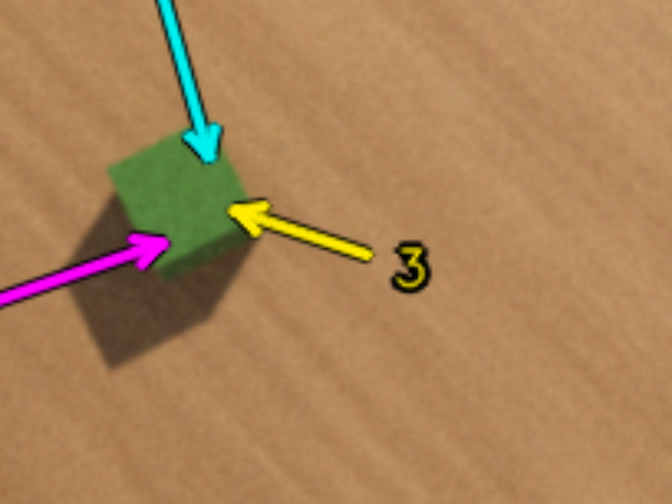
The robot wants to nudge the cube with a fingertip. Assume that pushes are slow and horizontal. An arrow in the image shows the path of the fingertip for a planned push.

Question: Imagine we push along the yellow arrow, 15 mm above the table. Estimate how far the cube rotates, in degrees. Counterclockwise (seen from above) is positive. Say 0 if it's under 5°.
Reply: 0
